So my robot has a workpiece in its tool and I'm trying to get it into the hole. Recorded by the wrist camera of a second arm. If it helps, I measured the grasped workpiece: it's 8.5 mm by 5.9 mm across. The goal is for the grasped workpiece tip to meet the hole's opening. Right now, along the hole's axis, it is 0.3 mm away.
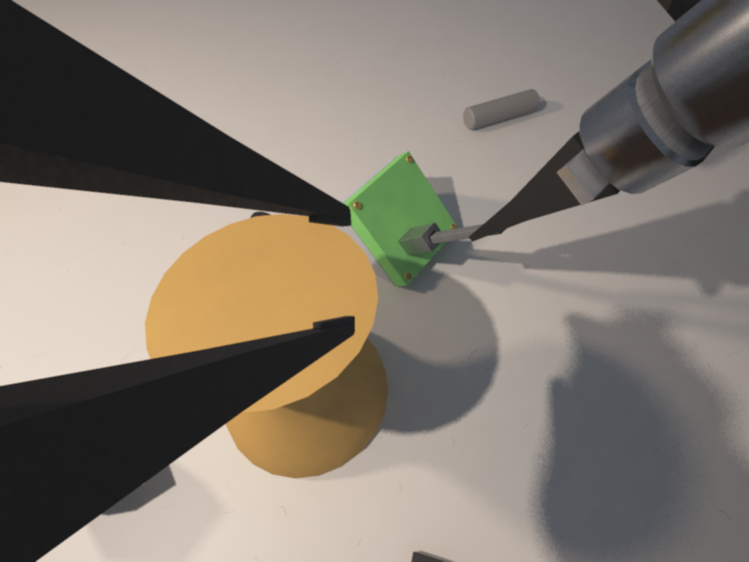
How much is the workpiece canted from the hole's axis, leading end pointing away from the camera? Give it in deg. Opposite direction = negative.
-2.0

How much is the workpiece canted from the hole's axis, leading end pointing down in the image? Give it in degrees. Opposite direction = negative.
-1.7
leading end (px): (434, 237)
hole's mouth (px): (433, 236)
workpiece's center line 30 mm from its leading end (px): (463, 233)
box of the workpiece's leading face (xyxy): [429, 231, 439, 244]
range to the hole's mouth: 32.3 cm
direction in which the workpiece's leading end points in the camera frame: [-0.56, 0.03, 0.83]
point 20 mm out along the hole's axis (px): (451, 233)
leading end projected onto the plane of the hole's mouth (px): (434, 237)
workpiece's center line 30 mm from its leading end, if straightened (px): (462, 232)
